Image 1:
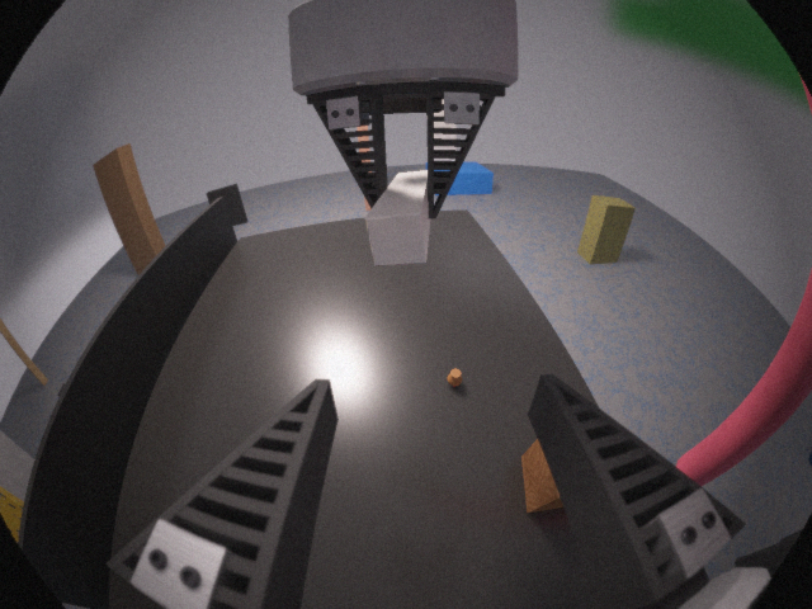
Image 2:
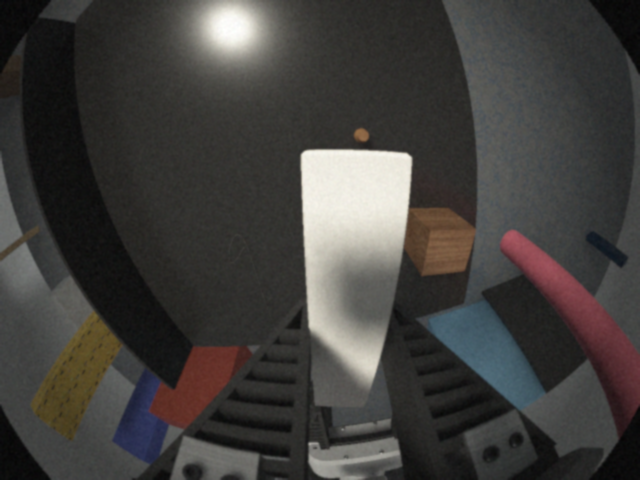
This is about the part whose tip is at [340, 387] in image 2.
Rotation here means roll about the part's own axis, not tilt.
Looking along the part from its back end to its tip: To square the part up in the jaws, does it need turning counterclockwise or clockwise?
counterclockwise

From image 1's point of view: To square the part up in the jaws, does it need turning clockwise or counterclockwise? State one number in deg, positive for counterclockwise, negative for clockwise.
-6

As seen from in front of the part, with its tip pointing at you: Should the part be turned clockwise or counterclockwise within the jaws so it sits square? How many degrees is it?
clockwise, 6°

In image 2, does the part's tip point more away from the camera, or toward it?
away
